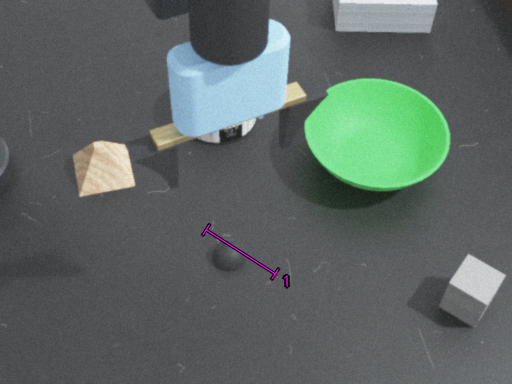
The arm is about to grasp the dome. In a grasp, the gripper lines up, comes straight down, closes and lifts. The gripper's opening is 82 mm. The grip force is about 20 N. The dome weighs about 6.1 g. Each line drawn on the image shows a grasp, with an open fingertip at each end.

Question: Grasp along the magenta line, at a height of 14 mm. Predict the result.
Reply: It slips out of the fingers as they lift.
